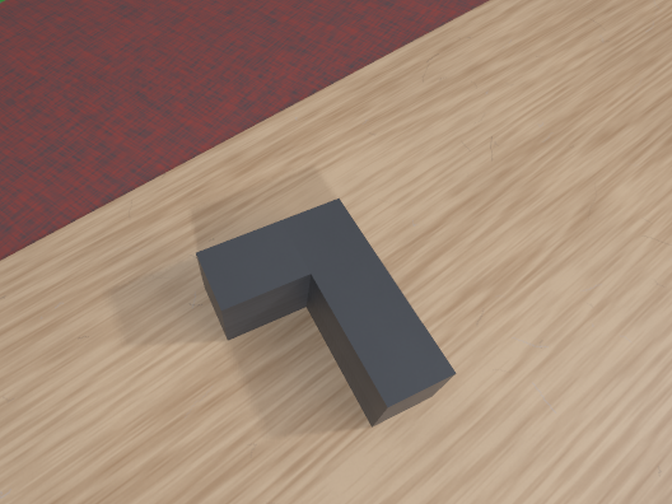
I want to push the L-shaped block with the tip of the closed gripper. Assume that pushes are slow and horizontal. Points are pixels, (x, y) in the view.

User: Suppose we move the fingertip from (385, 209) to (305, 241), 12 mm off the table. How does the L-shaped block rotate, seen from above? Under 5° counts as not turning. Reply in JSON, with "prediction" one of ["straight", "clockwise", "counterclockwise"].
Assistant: {"prediction": "counterclockwise"}
